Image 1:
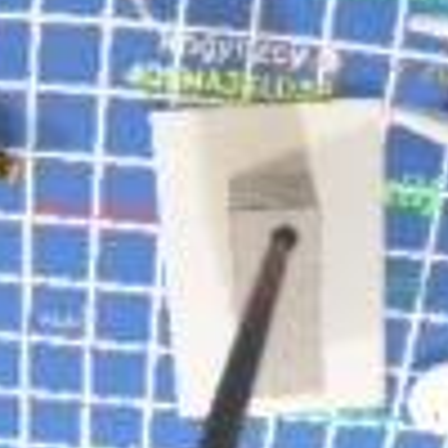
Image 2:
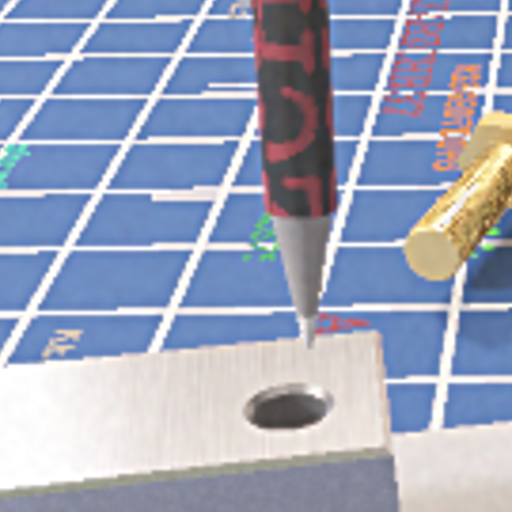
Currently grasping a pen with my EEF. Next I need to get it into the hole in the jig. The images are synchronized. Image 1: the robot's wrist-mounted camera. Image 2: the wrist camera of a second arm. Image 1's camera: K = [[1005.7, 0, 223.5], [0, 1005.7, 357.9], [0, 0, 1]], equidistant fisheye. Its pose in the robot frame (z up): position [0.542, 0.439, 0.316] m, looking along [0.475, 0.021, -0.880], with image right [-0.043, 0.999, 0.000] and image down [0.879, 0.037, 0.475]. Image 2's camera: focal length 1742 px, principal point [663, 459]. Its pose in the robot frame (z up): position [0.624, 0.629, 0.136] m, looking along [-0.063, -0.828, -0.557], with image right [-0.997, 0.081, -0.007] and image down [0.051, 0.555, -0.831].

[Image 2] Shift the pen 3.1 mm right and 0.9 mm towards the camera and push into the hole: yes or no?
No. That move goes the wrong way. Swing the pen's back end 4° left and 8° towards the camera, pivoting on its leading end. Shift the pen 3.1 mm left and 0.9 mm towards the camera. Then slide it straight in.
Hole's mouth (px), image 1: [284, 239]
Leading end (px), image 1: [281, 238]
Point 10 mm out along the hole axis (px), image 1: [286, 252]
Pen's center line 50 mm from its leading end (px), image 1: [262, 300]
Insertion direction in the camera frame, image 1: [0.00, -0.48, 0.88]
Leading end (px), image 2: [309, 348]
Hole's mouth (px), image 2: [289, 406]
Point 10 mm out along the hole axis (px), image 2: [277, 328]
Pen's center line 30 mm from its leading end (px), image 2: [293, 74]
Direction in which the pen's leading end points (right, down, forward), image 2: [-0.03, 0.91, 0.42]
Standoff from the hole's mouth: 6.5 mm
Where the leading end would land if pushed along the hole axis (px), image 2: [316, 398]
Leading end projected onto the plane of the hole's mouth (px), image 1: [280, 230]
